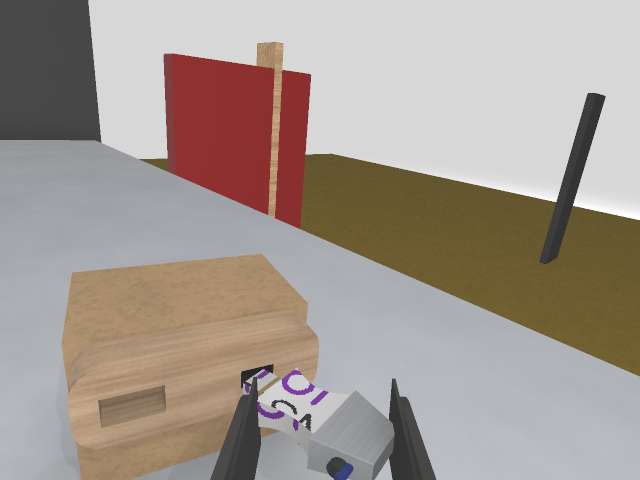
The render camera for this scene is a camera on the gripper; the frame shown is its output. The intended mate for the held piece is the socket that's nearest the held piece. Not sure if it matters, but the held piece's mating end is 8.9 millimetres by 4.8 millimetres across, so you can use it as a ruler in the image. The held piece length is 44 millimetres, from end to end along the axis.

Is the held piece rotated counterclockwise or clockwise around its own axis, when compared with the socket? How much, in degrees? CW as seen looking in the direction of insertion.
1° clockwise
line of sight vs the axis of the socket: 43°
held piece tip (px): (253, 382)
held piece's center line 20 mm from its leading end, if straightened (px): (277, 430)
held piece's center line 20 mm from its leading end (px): (306, 412)
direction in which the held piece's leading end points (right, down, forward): [-0.83, -0.22, 0.52]
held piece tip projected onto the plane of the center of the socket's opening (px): (250, 377)

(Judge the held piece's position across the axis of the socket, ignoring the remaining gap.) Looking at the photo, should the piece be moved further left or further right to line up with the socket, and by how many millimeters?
Further right, 2.0 mm

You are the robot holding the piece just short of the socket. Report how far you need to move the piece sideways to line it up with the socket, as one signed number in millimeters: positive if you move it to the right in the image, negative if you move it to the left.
+2.0 mm

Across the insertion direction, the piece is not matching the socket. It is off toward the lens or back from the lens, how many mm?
Toward the lens, 0.8 mm.

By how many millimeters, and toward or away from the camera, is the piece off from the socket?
0.8 mm toward the camera.

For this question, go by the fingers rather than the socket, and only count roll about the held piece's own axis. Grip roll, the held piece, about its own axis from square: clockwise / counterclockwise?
clockwise

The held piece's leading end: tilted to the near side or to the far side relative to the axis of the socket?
near side

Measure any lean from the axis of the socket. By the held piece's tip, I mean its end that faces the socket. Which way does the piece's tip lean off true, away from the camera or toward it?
Toward
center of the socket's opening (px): (257, 376)
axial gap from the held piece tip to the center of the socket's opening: 2.2 mm

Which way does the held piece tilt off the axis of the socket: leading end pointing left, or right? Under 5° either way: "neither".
left

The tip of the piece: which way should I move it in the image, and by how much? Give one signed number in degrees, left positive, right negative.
-27°
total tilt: 29°
